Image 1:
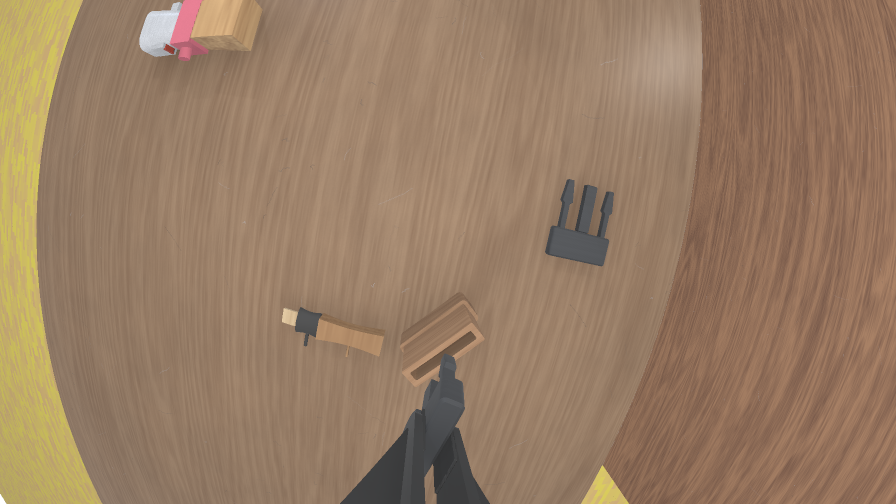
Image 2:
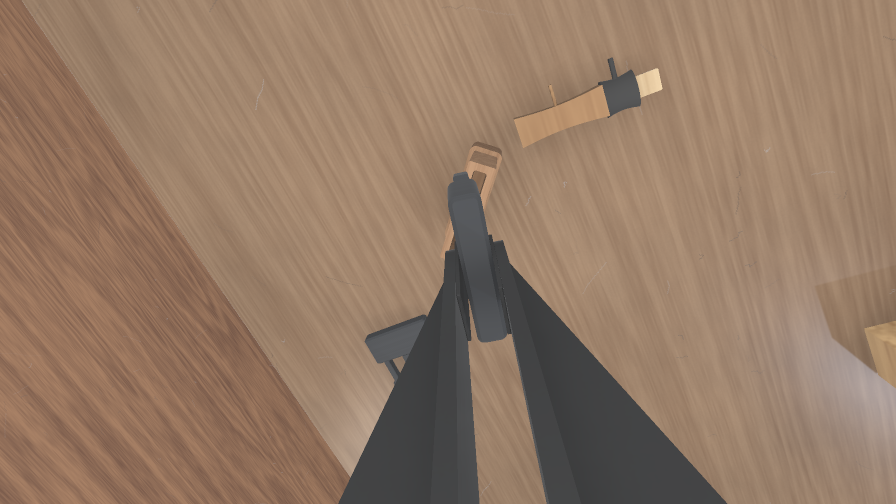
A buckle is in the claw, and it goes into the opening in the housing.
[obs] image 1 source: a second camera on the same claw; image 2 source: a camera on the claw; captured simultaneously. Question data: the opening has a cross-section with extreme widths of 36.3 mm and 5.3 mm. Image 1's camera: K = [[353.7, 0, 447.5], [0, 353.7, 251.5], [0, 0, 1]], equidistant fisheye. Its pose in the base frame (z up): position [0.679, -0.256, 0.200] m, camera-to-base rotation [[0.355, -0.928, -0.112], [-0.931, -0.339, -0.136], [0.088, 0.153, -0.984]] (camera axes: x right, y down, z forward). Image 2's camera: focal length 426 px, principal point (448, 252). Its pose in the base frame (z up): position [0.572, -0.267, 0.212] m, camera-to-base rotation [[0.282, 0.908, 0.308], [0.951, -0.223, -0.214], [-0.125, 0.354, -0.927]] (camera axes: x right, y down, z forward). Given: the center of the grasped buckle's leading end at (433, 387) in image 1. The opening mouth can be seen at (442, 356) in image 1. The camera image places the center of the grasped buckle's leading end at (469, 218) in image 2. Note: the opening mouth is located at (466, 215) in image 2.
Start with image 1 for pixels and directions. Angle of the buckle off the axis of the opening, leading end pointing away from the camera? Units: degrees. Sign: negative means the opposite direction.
5.5

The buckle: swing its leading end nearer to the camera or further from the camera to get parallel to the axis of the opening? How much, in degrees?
5.5° nearer

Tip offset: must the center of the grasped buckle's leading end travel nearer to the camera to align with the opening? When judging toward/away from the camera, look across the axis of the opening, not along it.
yes

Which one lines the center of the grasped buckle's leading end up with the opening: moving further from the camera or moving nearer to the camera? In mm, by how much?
2.2 mm nearer

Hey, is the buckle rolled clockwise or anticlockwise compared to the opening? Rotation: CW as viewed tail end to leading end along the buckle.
anticlockwise

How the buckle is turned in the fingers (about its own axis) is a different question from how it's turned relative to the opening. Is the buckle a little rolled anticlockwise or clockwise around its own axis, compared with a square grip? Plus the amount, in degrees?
0.1° anticlockwise

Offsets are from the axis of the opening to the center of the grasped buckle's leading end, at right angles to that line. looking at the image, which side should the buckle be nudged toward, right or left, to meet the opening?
right

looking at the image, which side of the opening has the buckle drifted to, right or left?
left

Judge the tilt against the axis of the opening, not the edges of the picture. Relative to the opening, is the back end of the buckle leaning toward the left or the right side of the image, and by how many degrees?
Toward the left side, 5.1 degrees
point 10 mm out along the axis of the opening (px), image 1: (444, 365)
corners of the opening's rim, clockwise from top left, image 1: (409, 373), (470, 330), (477, 338), (416, 380)
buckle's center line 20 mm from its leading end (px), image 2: (473, 237)
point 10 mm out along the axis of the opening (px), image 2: (464, 222)
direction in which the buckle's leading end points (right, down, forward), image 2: [-0.01, -0.36, 0.93]
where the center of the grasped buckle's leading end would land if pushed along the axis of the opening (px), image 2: (474, 201)
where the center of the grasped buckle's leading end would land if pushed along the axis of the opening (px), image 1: (430, 362)

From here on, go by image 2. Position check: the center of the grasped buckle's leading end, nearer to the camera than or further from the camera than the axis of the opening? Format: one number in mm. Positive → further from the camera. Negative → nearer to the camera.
-6.3
